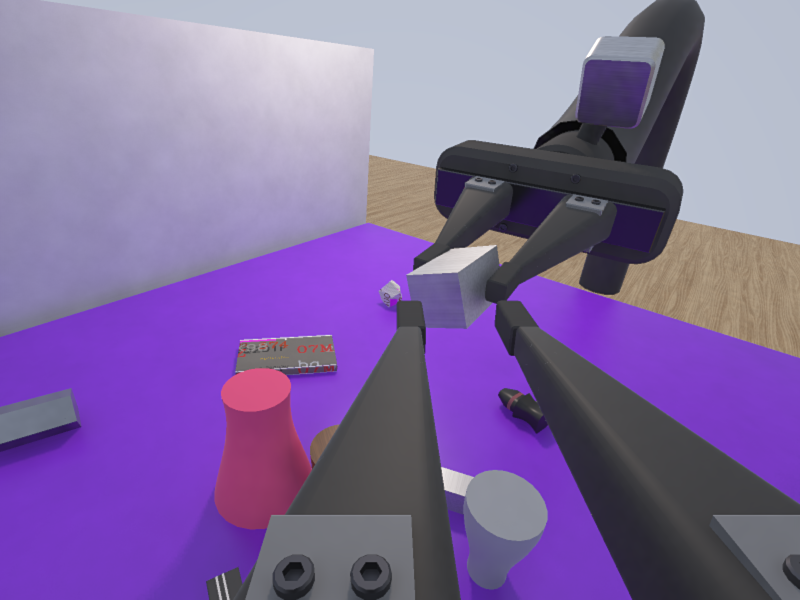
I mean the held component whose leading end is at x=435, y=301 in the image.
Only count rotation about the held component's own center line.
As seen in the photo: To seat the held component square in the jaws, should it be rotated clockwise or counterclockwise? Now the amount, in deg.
Clockwise, 19°
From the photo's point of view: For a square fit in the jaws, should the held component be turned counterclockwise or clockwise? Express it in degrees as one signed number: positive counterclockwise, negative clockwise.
-19
